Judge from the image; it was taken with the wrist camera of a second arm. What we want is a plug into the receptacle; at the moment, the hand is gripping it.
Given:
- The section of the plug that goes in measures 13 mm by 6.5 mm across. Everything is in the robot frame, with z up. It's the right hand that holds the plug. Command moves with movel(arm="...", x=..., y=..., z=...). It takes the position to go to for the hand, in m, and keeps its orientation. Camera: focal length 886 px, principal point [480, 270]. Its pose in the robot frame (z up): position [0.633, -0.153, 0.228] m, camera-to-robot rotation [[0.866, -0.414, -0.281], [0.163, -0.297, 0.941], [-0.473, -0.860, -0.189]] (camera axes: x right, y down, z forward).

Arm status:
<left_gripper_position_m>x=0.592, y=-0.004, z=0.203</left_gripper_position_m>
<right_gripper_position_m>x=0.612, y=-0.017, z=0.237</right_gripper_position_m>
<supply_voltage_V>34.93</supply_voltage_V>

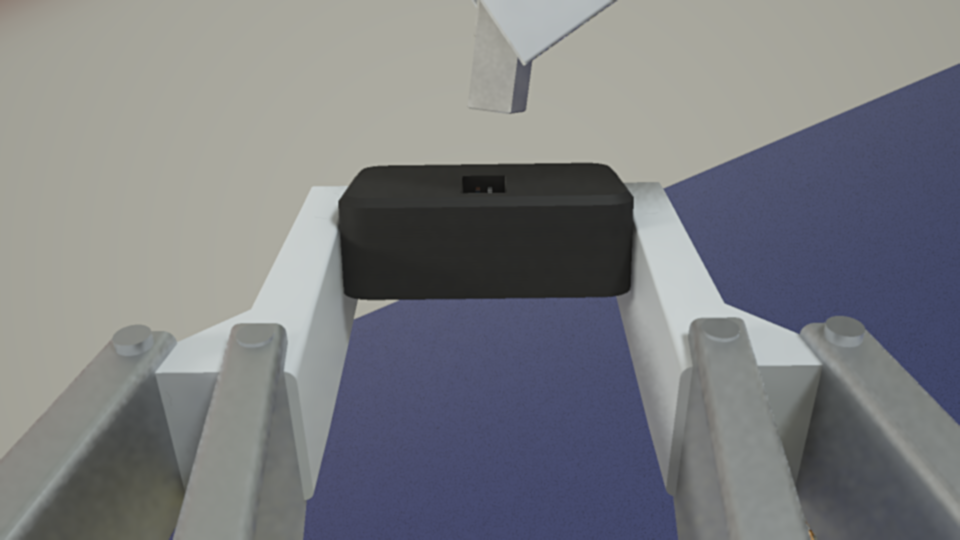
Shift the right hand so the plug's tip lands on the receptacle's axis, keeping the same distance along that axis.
movel(arm="right", x=0.609, y=-0.013, z=0.238)

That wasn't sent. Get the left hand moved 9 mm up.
movel(arm="left", x=0.592, y=-0.004, z=0.212)

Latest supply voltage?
34.93 V
